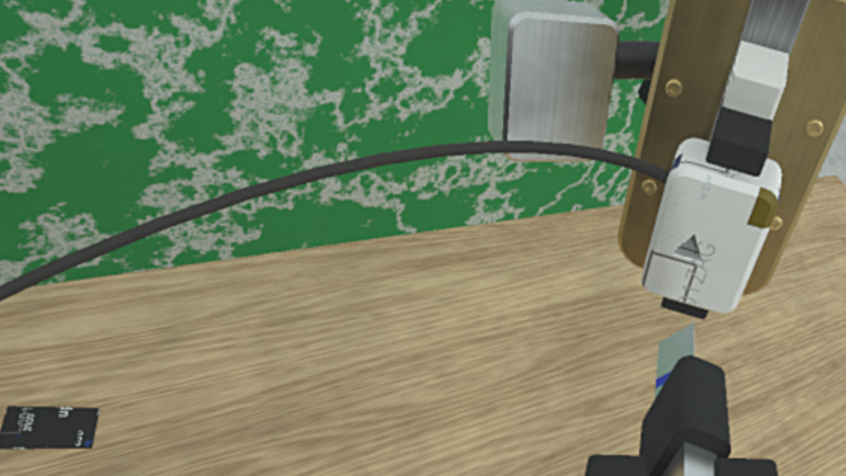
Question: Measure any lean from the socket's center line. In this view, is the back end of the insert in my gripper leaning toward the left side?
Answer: No

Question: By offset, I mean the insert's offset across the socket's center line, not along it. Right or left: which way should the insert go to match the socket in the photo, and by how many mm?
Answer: Left, 3.2 mm

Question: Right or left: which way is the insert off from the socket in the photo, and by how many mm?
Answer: Right, 3.2 mm

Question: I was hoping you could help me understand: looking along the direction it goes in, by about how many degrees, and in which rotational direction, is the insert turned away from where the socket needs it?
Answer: 10.8° clockwise

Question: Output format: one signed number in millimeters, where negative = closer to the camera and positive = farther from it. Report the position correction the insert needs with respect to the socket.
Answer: 27.1

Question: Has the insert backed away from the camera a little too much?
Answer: No

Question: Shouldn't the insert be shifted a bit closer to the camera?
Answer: No

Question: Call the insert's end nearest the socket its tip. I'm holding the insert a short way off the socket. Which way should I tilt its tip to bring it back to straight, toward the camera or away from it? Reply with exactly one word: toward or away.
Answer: toward

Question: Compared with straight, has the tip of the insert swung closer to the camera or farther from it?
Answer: farther
